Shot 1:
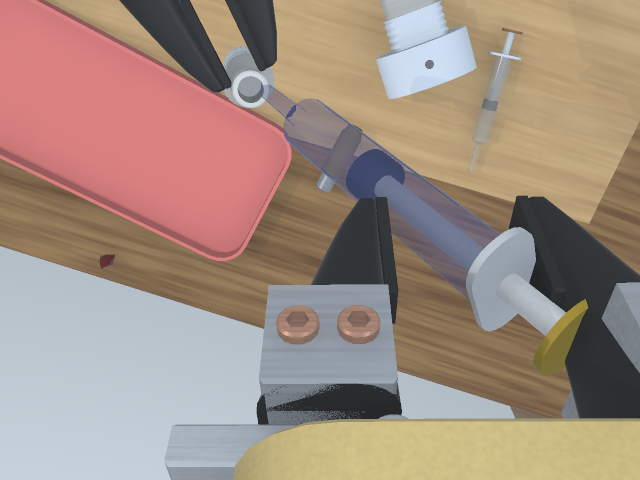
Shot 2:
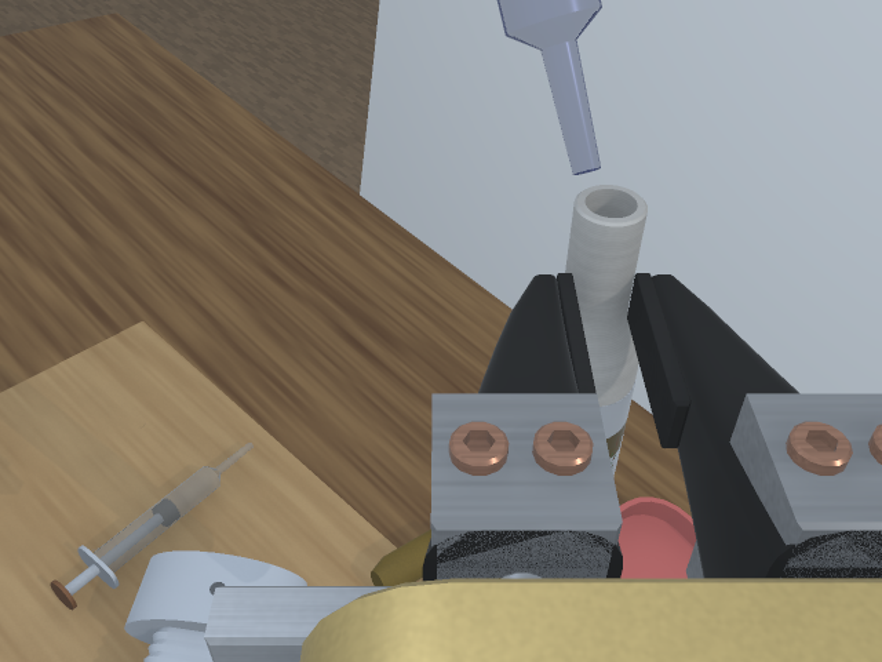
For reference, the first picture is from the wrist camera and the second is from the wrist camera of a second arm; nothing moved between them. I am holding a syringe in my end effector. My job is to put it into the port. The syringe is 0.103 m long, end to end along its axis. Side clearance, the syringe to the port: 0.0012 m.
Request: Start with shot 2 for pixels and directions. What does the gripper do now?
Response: Swing the syringe's rear end 21° right and 25° towards the camera, pivoting on its tip. Move the syringe 4 mm right and 1 mm towards the camera. Then guide it straight in.
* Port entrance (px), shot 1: [250, 89]
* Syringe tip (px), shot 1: [266, 91]
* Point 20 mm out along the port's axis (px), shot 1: [253, 97]
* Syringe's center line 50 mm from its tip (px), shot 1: [377, 180]
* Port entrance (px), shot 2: [611, 203]
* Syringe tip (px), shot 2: [587, 171]
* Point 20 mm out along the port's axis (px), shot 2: [633, 67]
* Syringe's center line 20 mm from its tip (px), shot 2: [553, 23]
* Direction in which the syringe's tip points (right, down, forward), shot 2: [0.26, 0.94, 0.23]
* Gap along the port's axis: 4 mm
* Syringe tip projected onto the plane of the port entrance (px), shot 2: [583, 196]
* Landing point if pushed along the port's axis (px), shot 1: [265, 89]
